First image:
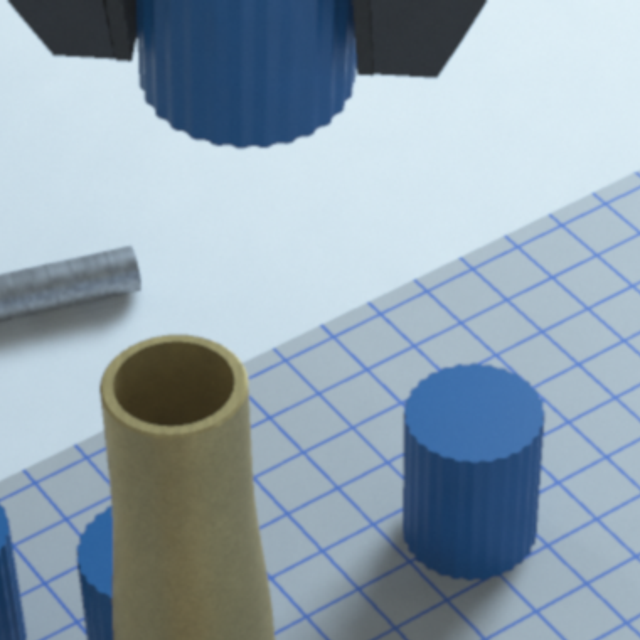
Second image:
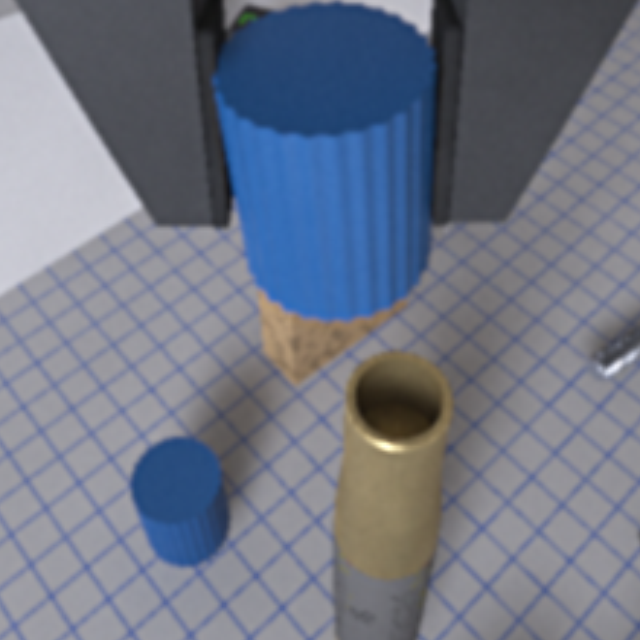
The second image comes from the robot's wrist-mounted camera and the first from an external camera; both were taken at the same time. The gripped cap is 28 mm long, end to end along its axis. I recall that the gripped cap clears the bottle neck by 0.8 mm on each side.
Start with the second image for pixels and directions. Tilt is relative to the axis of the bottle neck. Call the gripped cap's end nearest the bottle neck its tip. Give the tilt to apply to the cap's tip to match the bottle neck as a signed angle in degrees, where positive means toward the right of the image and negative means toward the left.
-3°

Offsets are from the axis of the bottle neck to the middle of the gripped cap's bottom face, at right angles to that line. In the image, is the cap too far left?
Yes

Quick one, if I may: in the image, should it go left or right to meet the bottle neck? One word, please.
right

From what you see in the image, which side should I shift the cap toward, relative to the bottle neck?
The right

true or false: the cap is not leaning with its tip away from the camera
true

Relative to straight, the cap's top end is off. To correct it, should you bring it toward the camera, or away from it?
toward

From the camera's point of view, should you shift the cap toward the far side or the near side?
The far side

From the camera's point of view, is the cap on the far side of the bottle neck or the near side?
The near side
